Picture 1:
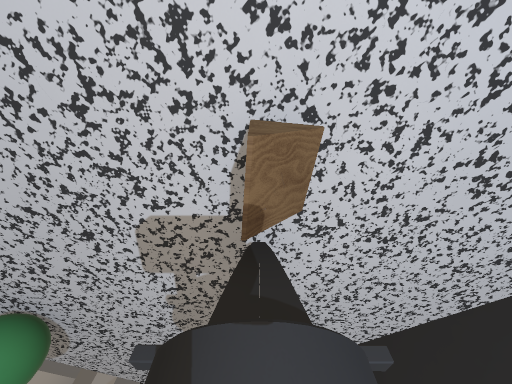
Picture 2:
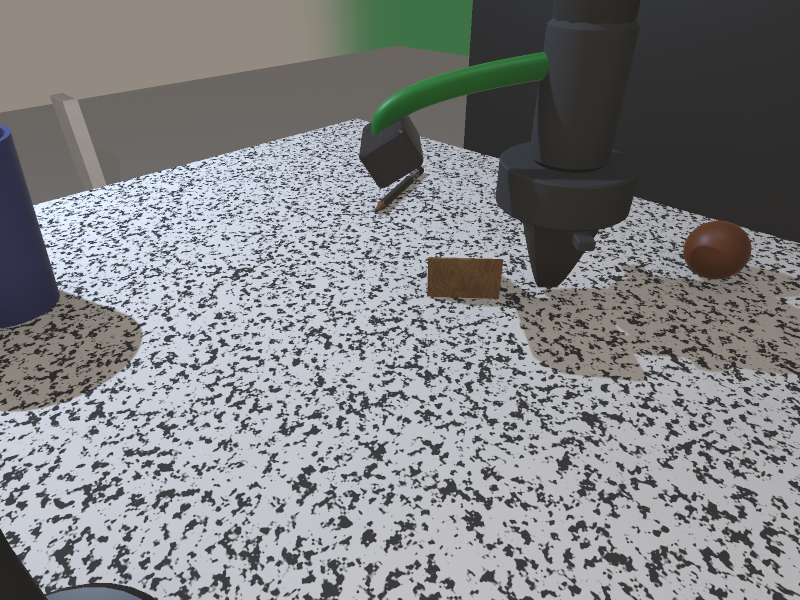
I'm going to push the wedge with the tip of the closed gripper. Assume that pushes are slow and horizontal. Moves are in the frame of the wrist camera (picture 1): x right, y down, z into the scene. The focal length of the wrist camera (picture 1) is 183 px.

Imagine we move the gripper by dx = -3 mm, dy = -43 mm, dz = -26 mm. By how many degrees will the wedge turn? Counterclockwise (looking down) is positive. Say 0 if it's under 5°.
-14
